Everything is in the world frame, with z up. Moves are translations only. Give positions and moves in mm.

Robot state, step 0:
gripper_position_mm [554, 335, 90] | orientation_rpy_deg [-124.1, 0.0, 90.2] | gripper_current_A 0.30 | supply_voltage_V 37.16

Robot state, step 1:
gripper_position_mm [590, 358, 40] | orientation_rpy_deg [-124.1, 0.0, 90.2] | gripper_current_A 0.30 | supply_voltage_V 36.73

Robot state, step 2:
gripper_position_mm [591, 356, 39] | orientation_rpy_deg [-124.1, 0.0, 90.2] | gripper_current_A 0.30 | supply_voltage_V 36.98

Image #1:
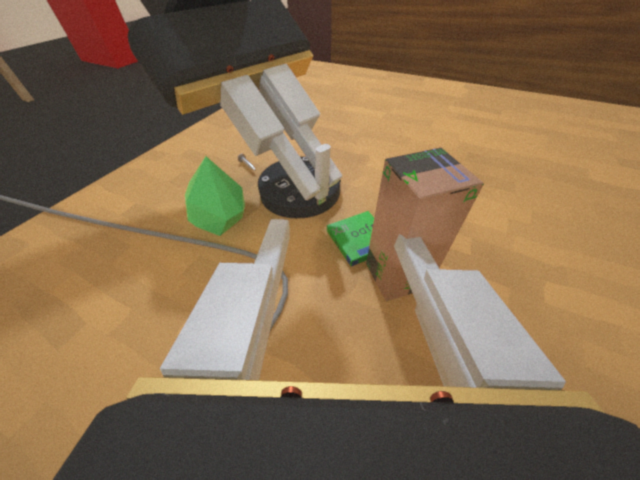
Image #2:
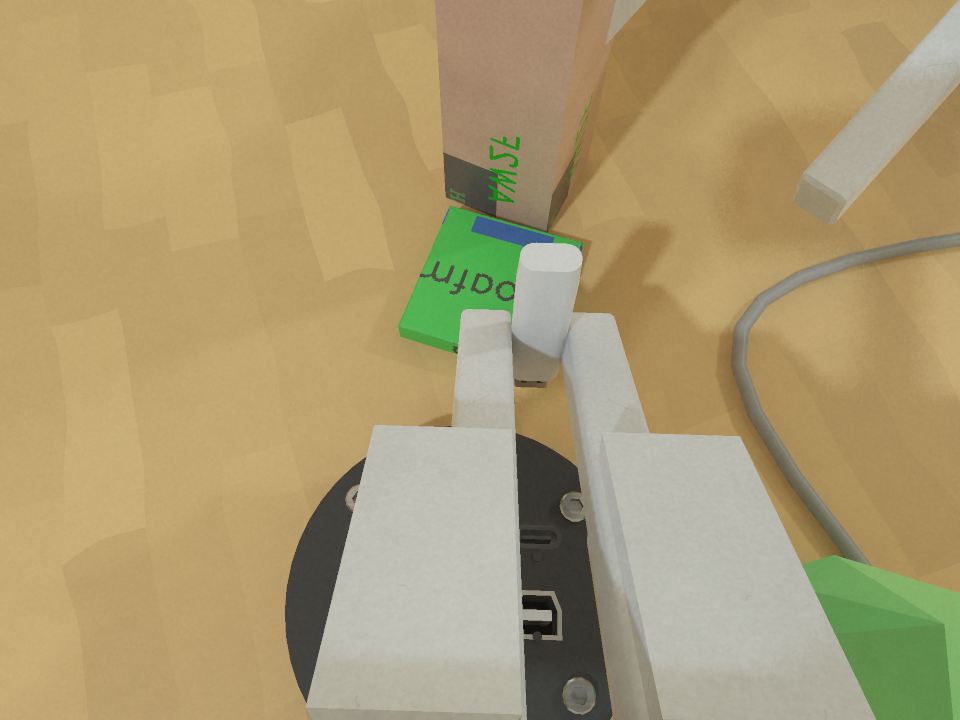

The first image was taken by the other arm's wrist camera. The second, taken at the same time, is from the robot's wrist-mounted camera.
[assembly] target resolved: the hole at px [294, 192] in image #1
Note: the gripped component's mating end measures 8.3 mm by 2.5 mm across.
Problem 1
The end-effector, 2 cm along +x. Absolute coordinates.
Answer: [611, 356, 39]
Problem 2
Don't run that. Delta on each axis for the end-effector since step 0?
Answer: [37, 21, -51]
